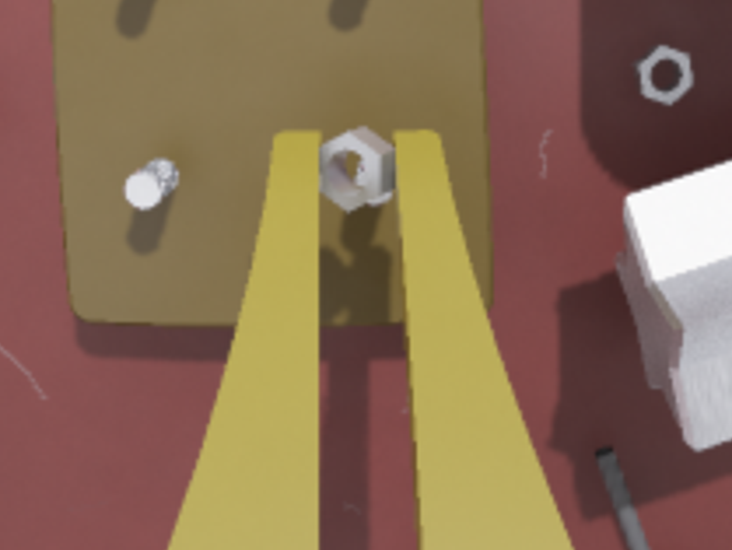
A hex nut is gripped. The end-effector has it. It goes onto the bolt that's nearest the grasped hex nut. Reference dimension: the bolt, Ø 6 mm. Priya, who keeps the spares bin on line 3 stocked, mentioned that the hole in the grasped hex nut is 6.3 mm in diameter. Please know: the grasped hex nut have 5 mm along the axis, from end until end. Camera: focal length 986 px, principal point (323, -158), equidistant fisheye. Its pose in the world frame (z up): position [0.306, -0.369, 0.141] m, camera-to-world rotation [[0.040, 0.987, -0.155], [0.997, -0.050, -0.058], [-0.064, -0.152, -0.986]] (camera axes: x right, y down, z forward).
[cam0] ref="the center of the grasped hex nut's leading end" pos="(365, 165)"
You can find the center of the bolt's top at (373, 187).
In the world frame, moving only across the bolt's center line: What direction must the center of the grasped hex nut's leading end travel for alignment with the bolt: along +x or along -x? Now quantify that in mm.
+x, 6.2 mm
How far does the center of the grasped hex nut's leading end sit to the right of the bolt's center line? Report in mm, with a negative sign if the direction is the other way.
-1.0
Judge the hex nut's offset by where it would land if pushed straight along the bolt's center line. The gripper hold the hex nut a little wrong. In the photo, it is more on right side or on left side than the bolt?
Left side
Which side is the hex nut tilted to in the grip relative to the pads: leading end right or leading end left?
Right
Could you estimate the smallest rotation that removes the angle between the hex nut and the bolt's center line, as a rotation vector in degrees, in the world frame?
[-26, -1, 0]
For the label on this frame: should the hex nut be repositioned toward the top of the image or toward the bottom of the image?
Bottom
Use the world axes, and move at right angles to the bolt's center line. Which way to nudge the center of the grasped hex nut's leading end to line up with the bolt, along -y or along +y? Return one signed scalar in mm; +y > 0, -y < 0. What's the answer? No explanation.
0.7
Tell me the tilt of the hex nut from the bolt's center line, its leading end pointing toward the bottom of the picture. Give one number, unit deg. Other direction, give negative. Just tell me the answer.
-2
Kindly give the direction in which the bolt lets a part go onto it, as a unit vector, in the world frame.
[0.00, 0.00, -1.00]
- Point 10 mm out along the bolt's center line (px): (372, 200)
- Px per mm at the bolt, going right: 6.5
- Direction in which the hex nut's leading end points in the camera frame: [0.50, 0.10, 0.86]
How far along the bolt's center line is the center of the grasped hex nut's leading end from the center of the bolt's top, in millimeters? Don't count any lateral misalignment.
Can't tell exactly when looking along the axis: about 4 to 21 mm. A look from the side would help.
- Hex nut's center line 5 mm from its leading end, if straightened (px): (364, 171)
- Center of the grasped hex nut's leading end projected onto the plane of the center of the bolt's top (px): (367, 148)
